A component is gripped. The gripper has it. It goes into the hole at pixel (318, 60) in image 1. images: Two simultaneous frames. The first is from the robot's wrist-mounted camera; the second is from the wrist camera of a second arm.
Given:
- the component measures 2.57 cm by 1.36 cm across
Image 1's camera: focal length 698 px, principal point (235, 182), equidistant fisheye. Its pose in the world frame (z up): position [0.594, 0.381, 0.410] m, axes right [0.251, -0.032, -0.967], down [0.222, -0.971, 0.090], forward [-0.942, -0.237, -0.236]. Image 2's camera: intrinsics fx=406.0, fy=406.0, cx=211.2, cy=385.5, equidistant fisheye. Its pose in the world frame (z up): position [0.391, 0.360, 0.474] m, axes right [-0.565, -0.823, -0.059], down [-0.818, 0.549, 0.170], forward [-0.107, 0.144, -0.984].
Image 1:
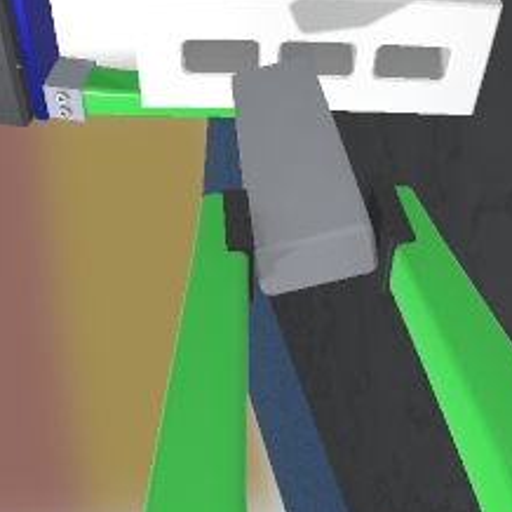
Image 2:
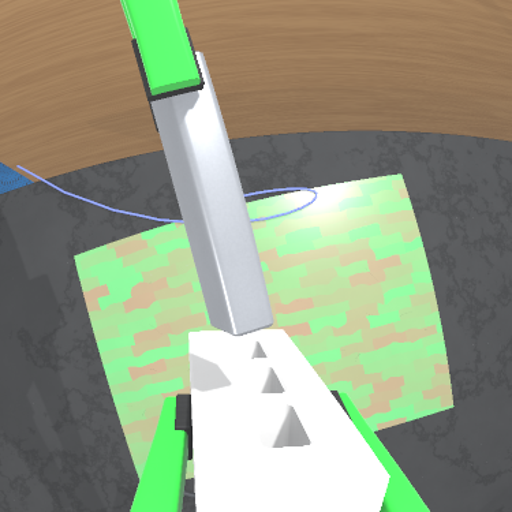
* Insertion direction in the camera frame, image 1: [0.04, -0.73, 0.68]

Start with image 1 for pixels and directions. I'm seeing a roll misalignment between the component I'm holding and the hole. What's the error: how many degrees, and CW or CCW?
13.8° CCW

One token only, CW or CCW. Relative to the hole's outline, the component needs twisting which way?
CW

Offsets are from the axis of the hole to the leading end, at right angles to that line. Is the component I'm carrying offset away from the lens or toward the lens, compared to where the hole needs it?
It's offset toward the lens.

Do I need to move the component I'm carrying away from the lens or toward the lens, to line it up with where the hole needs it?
I need to move it away from the lens.
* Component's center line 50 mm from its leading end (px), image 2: (201, 172)
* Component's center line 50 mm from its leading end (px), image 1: (295, 169)
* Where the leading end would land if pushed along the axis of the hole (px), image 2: (239, 396)

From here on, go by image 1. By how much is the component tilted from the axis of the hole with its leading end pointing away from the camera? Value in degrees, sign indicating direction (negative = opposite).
13.0
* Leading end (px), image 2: (241, 326)
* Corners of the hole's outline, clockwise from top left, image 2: (236, 364), (271, 363), (286, 391), (246, 393)

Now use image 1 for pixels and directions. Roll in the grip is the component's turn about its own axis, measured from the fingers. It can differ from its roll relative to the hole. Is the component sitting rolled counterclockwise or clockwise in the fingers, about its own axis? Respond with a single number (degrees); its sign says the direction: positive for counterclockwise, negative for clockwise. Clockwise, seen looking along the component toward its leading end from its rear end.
13.8
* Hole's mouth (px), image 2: (260, 377)
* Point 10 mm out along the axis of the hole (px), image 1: (320, 78)
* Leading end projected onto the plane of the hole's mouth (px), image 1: (273, 36)

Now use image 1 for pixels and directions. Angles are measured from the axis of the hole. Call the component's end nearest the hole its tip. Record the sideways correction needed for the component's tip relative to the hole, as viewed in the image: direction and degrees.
Right, 6.5°

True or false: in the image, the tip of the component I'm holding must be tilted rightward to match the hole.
True
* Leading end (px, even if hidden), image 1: (274, 82)
